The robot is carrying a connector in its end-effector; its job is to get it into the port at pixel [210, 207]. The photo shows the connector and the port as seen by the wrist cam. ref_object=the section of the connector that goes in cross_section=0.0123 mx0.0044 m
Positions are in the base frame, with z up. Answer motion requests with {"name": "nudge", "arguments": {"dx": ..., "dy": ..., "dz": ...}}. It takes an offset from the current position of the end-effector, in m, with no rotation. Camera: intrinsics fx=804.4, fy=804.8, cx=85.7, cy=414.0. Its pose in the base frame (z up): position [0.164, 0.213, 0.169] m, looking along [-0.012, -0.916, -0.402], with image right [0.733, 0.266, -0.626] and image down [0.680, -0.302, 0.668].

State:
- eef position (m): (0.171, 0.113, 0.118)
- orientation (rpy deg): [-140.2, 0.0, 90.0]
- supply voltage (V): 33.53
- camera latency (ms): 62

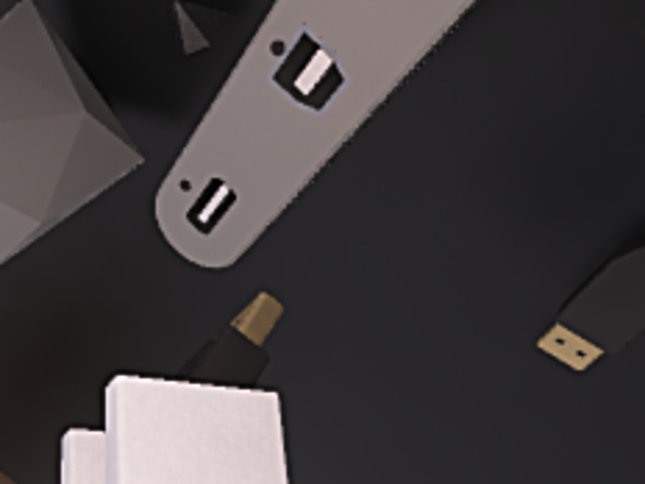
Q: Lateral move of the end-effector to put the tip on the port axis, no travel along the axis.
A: {"name": "nudge", "arguments": {"dx": -0.017, "dy": -0.001, "dz": 0.000}}
